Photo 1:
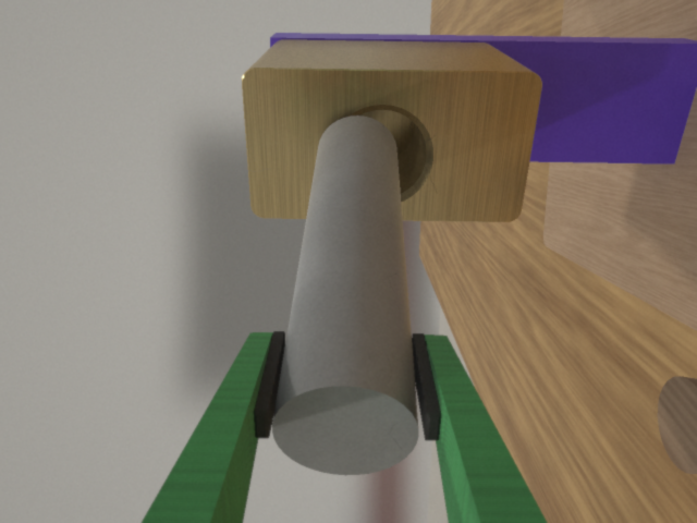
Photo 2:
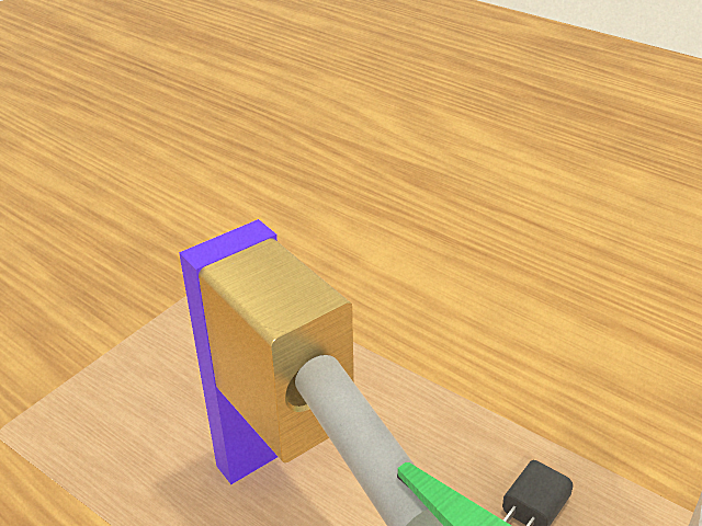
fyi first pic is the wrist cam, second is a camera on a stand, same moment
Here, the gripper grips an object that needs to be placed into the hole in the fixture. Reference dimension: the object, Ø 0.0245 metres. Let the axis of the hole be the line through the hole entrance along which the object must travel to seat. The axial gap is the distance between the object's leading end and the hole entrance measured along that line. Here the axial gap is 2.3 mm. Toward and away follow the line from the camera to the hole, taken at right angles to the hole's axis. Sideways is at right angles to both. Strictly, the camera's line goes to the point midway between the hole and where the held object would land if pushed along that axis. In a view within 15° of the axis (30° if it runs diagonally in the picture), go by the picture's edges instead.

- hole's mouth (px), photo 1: x=381, y=157
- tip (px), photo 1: x=357, y=153
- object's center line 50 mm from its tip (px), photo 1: x=353, y=249
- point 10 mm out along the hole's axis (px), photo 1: x=382, y=167
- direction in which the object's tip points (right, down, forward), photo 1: [0.03, -0.61, 0.79]
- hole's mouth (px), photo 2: x=312, y=384
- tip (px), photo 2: x=317, y=374
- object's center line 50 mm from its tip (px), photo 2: x=364, y=442
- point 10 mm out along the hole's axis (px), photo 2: x=323, y=396
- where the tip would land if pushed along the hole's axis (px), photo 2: x=314, y=372
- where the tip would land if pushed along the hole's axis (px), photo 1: x=357, y=151
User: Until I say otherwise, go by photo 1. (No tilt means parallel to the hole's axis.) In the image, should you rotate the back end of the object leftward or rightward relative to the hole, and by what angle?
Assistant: Rightward, 2°
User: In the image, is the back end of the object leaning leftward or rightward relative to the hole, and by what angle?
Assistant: Leftward, 2°
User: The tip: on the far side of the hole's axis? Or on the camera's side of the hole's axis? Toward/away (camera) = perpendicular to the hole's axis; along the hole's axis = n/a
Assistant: camera's side
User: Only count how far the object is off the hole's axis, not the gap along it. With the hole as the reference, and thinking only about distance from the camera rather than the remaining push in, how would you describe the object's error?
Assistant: Closer to the camera than the target
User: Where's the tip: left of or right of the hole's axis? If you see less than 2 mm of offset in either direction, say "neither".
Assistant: left
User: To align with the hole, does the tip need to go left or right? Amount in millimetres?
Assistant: right, 7.3 mm
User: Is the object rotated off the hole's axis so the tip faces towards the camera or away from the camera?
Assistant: towards
